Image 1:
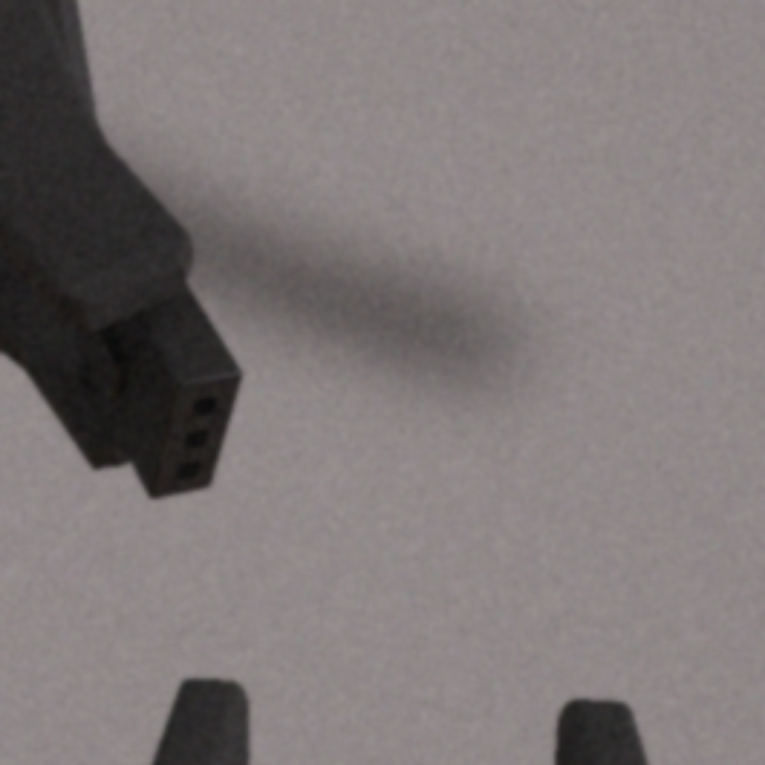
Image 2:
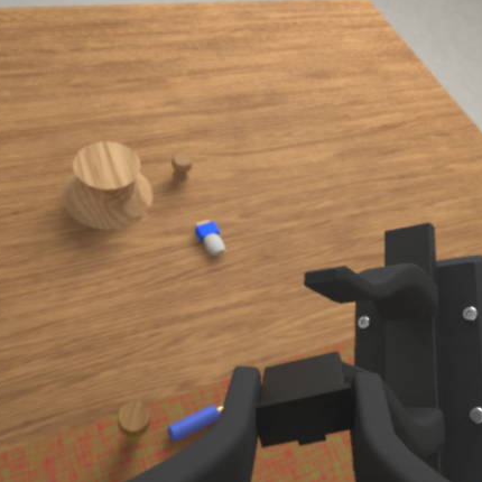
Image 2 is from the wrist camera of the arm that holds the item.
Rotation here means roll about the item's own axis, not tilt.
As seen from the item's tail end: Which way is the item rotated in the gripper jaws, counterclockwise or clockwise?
counterclockwise

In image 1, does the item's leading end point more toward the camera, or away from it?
toward
